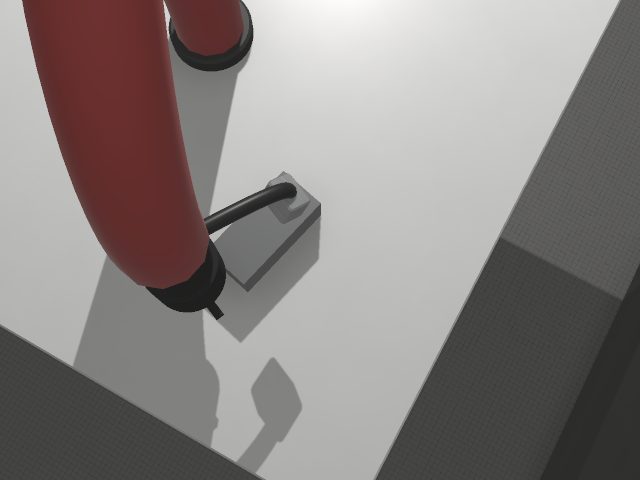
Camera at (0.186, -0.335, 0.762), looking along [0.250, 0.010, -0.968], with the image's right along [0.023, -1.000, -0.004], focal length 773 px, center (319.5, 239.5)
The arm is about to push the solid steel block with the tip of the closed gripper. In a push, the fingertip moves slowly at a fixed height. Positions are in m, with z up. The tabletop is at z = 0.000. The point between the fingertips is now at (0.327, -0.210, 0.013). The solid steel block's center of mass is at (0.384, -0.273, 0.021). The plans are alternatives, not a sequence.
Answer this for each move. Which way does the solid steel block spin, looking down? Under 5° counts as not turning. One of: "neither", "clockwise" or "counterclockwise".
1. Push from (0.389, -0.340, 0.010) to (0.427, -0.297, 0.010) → counterclockwise
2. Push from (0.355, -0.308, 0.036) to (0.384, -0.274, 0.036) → neither
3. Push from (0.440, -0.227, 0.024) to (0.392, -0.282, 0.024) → clockwise
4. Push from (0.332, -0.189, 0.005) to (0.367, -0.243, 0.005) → neither
